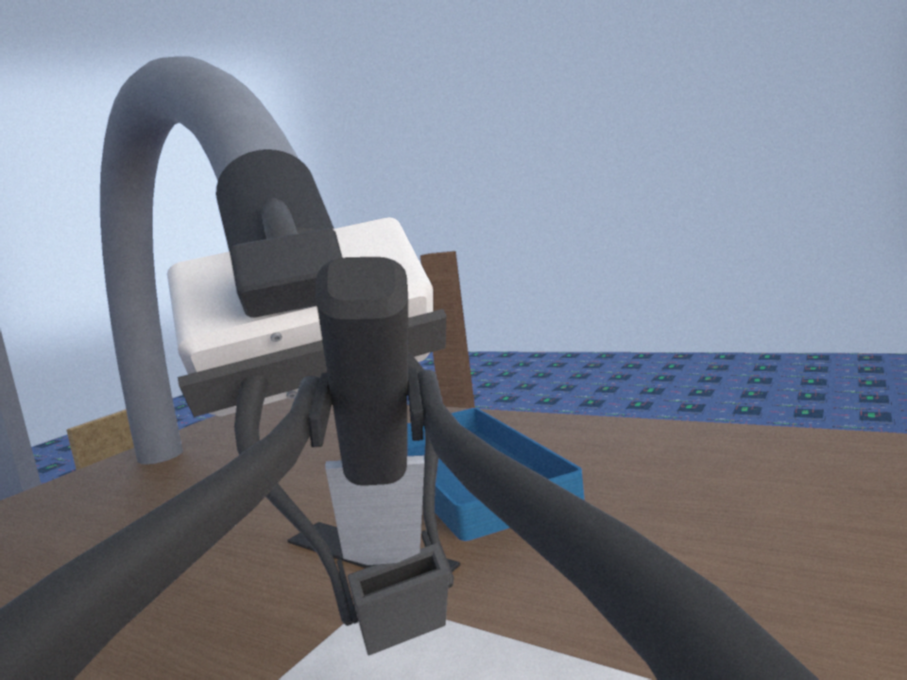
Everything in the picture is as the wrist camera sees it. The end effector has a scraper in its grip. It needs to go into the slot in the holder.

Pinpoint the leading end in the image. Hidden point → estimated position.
[382, 562]
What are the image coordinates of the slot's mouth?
[398, 574]
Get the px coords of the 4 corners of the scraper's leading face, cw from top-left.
[368, 561], [396, 559], [397, 562], [368, 564]
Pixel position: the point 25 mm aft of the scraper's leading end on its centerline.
[380, 529]
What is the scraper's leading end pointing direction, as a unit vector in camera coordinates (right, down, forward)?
[-0.06, 0.62, 0.78]
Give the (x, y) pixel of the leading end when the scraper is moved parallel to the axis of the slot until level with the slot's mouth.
[385, 583]
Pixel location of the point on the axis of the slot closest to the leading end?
[396, 552]
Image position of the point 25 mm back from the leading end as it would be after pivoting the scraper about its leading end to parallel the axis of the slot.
[377, 525]
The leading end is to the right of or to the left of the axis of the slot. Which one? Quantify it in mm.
5 mm left
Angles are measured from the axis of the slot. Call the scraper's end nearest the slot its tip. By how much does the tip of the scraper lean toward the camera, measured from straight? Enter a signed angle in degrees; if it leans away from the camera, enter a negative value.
-3°
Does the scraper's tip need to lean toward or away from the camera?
It needs to lean toward the camera.
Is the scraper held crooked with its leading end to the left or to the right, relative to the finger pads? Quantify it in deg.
1° left
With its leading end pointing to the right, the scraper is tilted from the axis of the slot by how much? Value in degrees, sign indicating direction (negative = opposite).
-1
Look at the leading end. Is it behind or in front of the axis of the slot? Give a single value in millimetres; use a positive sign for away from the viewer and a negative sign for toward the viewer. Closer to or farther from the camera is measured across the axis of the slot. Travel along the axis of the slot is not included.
-2
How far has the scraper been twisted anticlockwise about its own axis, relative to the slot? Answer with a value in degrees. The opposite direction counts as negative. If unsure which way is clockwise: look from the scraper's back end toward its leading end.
-16
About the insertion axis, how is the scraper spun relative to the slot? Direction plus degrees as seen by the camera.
CW 16°
